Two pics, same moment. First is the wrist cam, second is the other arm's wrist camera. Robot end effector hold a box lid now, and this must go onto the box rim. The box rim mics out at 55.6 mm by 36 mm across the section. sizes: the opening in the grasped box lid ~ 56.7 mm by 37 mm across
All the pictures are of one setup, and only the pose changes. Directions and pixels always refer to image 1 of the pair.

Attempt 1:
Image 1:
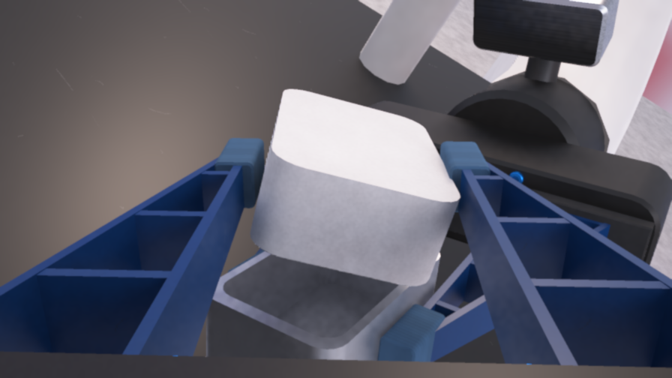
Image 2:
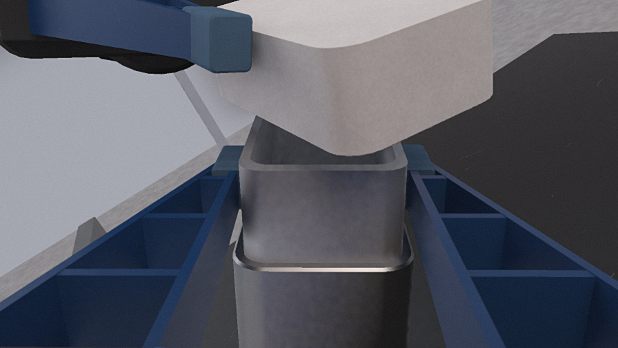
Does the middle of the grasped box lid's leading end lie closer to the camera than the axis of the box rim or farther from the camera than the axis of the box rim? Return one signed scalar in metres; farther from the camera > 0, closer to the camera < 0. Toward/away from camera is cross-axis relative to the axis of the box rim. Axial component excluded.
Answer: 0.0093
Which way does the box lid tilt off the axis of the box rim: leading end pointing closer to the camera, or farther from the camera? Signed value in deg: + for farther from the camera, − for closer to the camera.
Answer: -1.0
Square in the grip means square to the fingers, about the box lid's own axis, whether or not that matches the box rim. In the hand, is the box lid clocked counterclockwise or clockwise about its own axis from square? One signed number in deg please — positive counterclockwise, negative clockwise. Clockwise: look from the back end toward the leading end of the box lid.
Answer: 3.2
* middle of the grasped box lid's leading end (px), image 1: (337, 211)

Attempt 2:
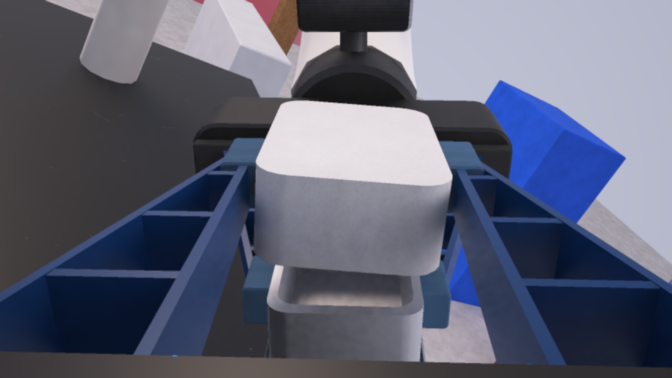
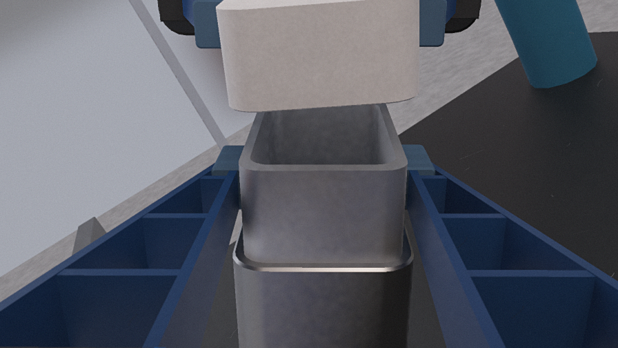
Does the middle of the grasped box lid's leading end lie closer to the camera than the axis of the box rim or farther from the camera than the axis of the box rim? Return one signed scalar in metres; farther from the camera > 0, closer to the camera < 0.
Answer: -0.0036
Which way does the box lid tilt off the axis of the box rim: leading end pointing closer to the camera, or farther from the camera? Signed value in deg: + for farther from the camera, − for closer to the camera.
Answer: -1.4
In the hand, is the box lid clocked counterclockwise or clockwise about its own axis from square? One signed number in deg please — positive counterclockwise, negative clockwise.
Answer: 0.0
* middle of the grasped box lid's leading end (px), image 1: (347, 212)

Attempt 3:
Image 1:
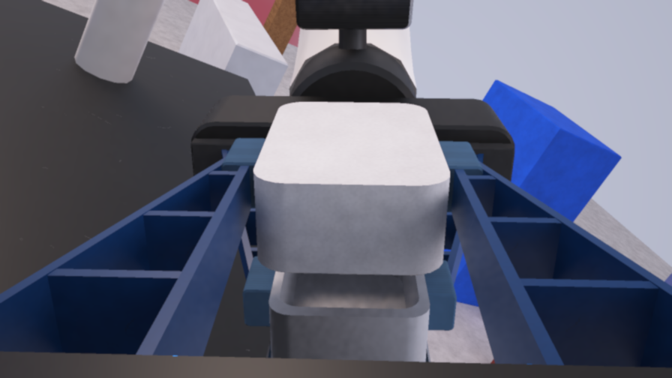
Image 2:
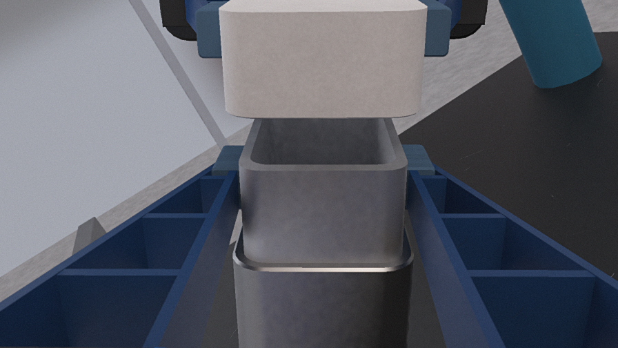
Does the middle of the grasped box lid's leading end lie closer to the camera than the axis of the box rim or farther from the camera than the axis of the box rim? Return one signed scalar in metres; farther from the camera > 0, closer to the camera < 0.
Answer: 0.0000
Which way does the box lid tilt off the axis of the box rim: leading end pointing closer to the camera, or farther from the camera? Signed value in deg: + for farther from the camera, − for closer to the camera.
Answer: 0.0
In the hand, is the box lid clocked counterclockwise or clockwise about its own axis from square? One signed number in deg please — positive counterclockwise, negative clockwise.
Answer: 0.0
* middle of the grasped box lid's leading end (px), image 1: (350, 212)

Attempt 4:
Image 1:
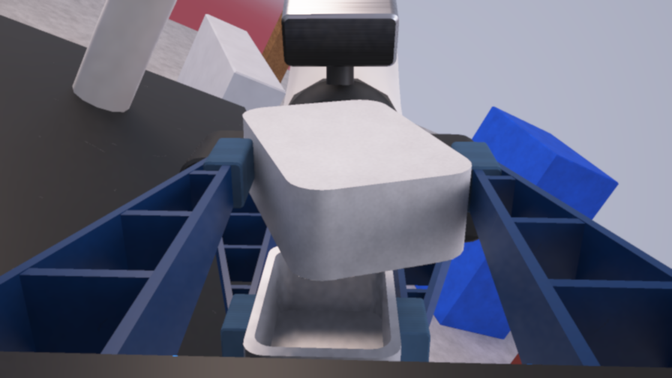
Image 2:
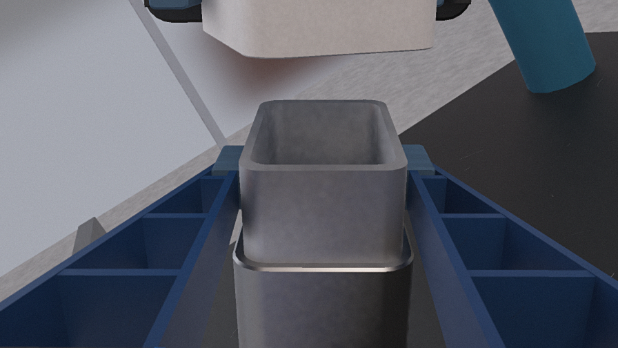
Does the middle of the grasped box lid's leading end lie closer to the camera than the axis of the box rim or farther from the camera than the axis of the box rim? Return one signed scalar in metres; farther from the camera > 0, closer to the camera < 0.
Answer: 0.0003
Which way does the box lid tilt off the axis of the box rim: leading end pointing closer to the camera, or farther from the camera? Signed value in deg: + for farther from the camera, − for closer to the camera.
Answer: 2.2
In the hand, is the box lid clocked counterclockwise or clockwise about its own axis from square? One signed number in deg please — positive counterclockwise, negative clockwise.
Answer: 20.2
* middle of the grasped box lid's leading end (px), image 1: (343, 212)

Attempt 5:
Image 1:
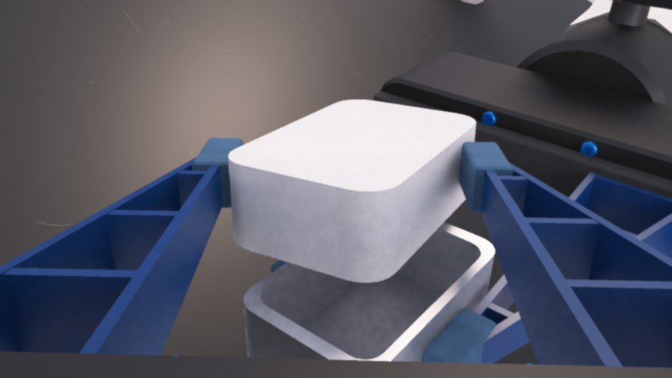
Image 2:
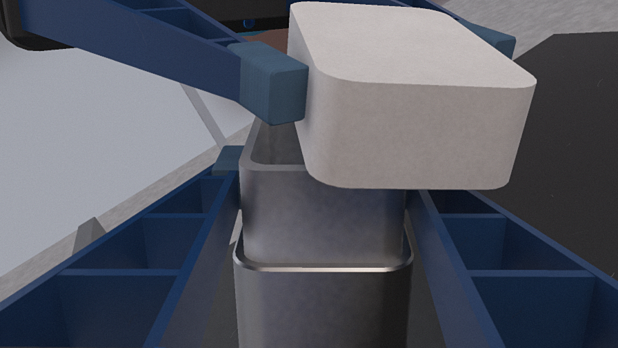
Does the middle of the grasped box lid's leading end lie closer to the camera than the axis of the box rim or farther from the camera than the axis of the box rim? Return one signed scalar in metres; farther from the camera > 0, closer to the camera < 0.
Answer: 0.0169
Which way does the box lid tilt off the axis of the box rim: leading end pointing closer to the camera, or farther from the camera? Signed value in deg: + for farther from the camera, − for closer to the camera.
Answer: -7.9
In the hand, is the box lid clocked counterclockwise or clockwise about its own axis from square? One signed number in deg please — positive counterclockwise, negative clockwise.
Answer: -28.2
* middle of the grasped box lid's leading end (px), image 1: (360, 213)
